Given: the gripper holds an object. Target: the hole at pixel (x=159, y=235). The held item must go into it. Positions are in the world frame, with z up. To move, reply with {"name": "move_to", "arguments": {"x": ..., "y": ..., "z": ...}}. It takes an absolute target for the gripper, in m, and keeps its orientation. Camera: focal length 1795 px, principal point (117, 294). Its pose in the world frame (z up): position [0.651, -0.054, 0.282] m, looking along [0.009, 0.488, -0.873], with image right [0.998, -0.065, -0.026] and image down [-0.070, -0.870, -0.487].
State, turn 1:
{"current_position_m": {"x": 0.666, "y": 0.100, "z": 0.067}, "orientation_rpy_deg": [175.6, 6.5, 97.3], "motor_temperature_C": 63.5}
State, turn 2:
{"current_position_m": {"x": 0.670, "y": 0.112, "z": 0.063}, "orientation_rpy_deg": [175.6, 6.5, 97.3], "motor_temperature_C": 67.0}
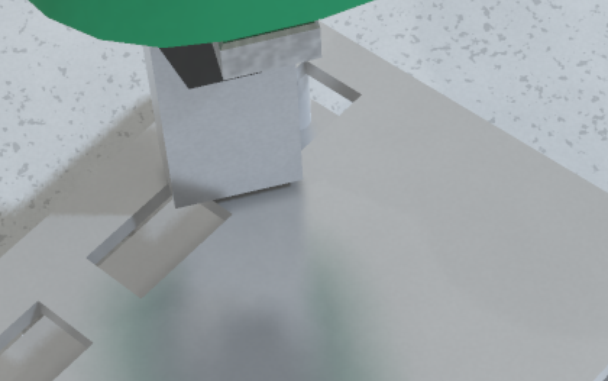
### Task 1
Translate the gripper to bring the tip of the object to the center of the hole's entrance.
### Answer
{"name": "move_to", "arguments": {"x": 0.657, "y": 0.100, "z": 0.061}}
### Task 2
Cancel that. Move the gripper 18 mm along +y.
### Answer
{"name": "move_to", "arguments": {"x": 0.670, "y": 0.130, "z": 0.063}}
